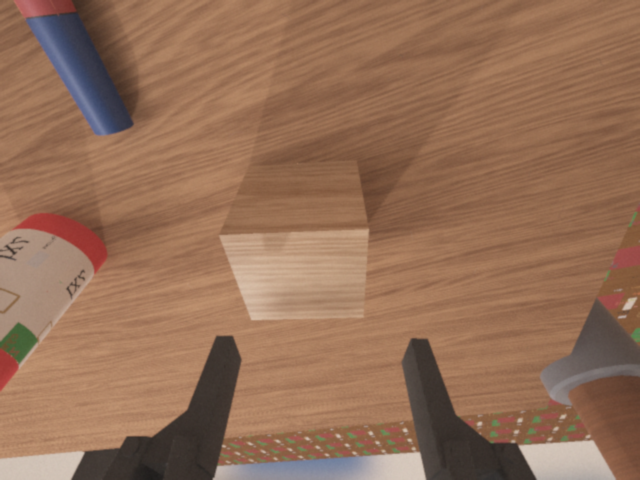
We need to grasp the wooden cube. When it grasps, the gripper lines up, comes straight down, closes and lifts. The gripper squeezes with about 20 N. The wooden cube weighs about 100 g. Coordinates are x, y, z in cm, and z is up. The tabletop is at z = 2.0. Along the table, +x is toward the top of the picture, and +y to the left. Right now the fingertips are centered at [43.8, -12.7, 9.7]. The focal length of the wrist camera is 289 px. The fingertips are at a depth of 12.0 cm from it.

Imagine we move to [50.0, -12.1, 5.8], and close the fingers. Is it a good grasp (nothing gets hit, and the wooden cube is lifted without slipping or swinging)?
No

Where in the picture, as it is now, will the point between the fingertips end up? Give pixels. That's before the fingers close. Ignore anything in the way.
[306, 169]

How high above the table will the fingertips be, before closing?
3.8 cm

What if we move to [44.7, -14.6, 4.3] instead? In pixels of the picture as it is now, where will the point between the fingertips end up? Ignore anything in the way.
[357, 247]

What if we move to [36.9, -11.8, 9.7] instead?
[304, 409]

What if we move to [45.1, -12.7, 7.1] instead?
[322, 281]

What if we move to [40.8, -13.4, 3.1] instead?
[332, 278]

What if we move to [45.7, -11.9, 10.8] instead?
[297, 353]

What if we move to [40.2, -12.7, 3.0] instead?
[322, 283]

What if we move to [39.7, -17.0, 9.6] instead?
[405, 388]

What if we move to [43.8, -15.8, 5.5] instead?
[380, 274]
